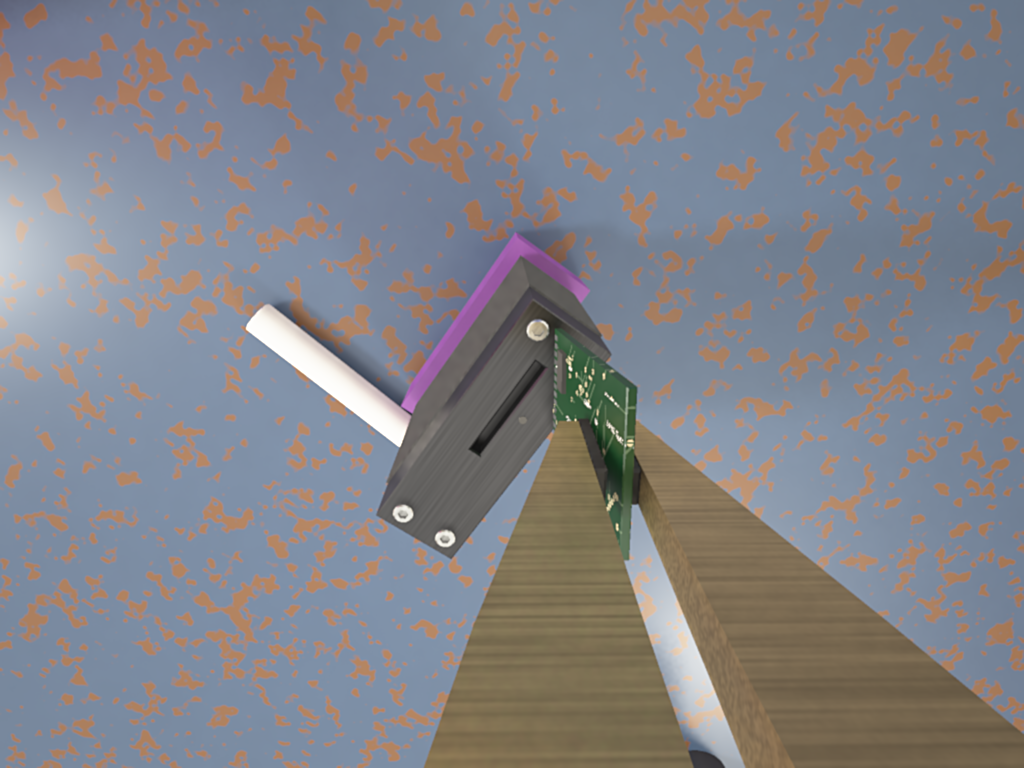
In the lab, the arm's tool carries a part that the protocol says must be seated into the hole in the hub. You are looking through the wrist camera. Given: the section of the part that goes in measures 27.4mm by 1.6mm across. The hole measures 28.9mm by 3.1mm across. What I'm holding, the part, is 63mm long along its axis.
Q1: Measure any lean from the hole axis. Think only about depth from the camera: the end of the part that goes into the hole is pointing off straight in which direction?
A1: Away from the camera
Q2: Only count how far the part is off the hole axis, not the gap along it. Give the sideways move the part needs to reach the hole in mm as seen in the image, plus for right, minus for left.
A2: -13.4 mm
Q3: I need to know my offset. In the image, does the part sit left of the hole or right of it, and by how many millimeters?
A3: Right of it, 13.4 mm
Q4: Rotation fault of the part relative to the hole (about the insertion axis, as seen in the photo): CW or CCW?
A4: CCW
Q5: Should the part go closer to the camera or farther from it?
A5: Farther
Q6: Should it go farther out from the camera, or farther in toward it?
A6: Farther out from the camera, 5.6 mm.
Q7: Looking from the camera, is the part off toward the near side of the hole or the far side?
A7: Near side
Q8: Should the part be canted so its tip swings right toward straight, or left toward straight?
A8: Right
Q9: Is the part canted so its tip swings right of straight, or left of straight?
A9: Left
